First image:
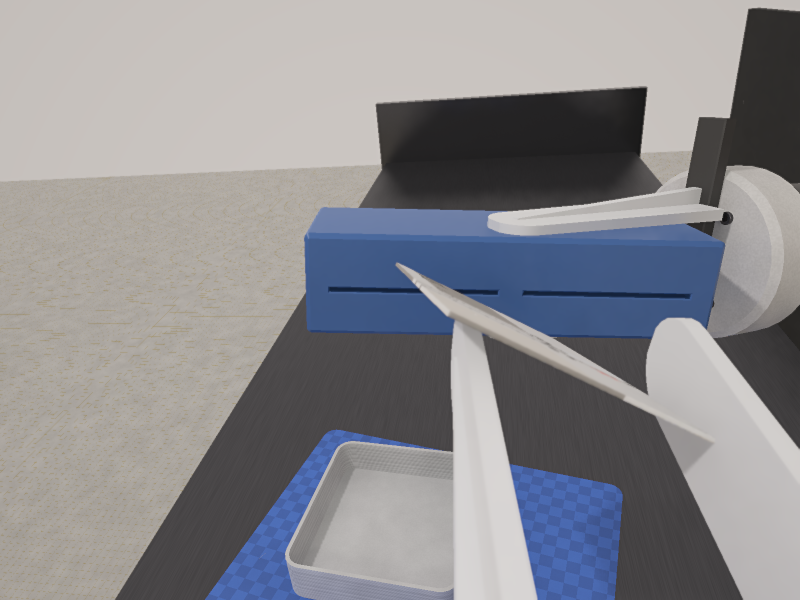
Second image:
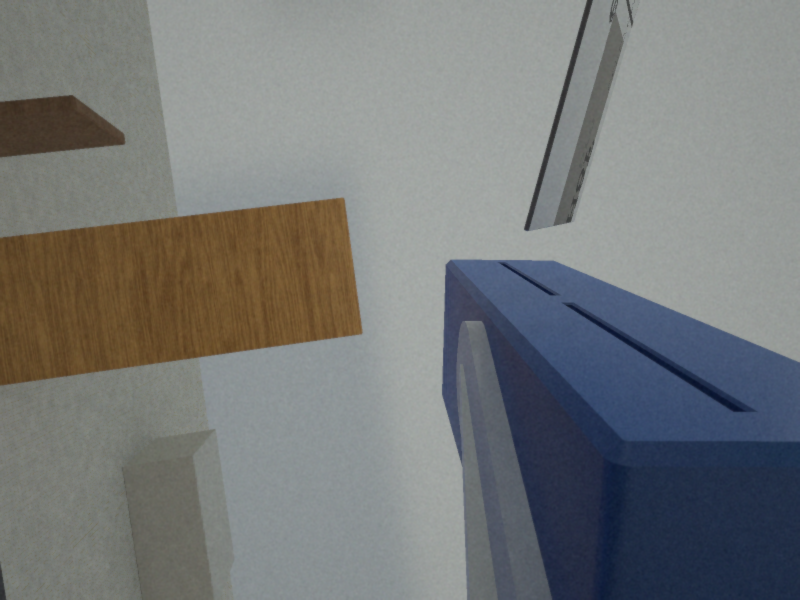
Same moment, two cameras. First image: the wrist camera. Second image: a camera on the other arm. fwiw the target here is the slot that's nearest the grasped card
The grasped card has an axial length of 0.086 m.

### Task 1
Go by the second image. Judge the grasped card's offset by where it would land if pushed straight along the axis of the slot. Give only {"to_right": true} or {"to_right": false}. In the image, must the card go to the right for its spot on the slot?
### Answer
{"to_right": false}
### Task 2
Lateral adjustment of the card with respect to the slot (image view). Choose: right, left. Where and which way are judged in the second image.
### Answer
Left
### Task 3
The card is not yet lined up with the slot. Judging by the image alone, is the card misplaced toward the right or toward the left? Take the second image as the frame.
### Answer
Toward the right
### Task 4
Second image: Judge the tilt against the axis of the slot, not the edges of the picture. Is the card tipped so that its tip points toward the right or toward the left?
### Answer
Its tip points toward the left.
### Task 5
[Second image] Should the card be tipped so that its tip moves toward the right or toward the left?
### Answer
Its tip should move toward the right.
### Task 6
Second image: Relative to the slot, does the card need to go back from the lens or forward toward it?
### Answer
Back from the lens, 17.3 mm.
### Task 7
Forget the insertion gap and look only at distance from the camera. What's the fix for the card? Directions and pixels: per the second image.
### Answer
Move it away from the camera.
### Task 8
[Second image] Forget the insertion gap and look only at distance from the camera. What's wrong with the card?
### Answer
Too close to the camera.
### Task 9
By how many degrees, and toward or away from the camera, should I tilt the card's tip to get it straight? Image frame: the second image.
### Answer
2 degrees, toward the camera.
